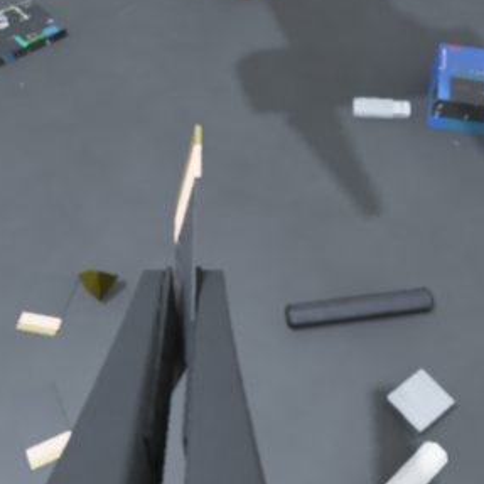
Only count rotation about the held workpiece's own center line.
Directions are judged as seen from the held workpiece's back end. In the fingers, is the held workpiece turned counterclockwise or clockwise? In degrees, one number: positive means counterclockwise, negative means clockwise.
-14
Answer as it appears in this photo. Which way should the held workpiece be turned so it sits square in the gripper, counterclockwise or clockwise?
Counterclockwise
